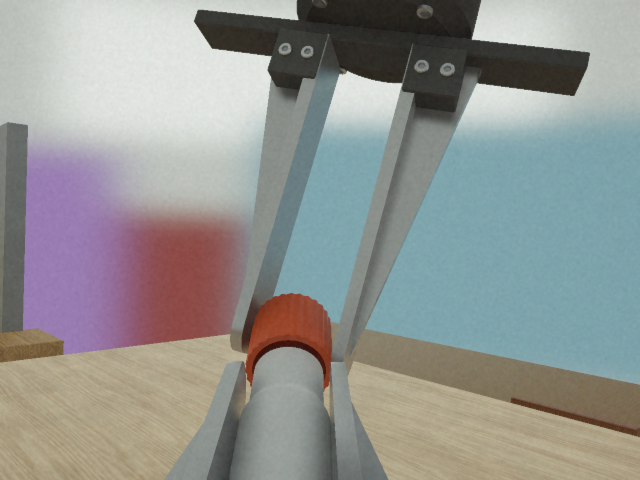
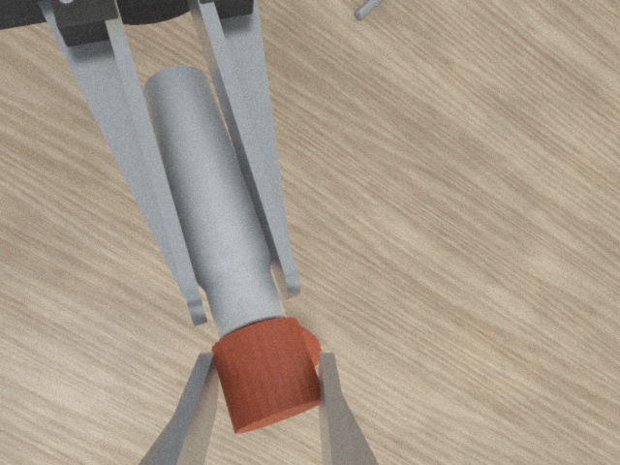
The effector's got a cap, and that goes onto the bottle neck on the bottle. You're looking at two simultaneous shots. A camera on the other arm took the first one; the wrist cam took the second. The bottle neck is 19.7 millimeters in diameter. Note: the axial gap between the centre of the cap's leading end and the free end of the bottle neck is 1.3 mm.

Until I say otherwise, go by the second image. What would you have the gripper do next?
It's lined up and straight, so slide it straight on.
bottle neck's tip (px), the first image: [288, 374]
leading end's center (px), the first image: [289, 370]
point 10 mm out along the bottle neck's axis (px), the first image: [290, 353]
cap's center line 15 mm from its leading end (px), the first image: [291, 340]
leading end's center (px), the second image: [255, 335]
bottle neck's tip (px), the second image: [254, 331]
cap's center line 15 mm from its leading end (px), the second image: [272, 388]
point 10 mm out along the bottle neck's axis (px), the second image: [265, 365]
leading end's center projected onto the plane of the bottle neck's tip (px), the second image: [254, 331]
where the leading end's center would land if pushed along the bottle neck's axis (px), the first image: [288, 373]
